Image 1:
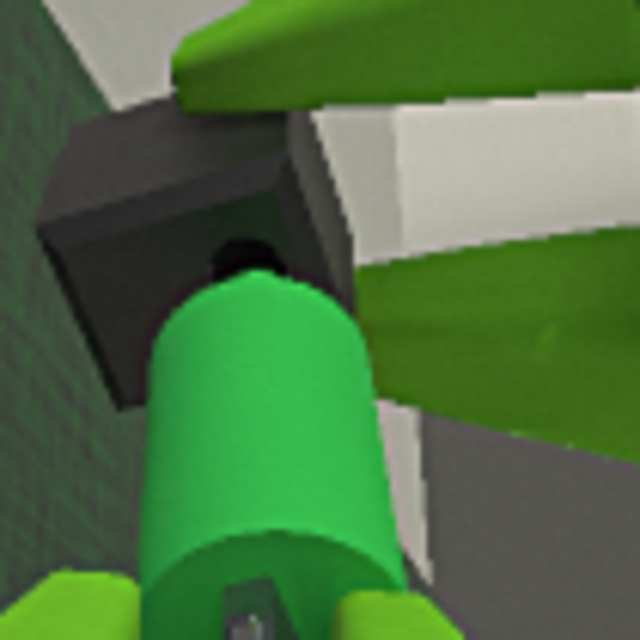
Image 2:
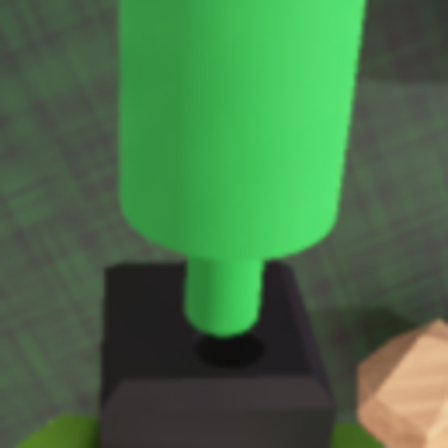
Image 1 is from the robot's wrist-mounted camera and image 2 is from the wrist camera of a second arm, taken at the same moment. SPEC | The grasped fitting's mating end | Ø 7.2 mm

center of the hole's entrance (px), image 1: (246, 271)
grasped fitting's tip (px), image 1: (256, 302)
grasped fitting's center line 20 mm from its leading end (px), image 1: (261, 419)
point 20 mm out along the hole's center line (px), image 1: (237, 383)
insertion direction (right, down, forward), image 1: [-0.02, -0.51, 0.86]
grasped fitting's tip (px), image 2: (221, 313)
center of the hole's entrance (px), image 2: (228, 345)
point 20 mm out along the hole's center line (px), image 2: (240, 169)
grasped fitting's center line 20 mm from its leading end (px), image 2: (233, 130)
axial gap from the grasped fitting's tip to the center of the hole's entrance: 0.0047 m
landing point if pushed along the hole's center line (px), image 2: (219, 350)
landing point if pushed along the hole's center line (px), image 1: (258, 278)
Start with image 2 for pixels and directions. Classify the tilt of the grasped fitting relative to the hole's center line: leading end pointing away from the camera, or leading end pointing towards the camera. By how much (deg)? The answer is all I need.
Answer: away, 3°
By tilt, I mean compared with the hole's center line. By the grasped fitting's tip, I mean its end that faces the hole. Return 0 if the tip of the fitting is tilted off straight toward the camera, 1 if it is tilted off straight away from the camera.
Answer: 1
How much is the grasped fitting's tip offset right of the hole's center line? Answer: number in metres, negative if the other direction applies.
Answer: -0.0009
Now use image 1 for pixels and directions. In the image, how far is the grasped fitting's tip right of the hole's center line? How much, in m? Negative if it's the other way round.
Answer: 0.0012
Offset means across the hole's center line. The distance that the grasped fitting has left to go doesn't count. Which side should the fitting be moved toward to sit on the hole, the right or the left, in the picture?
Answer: left
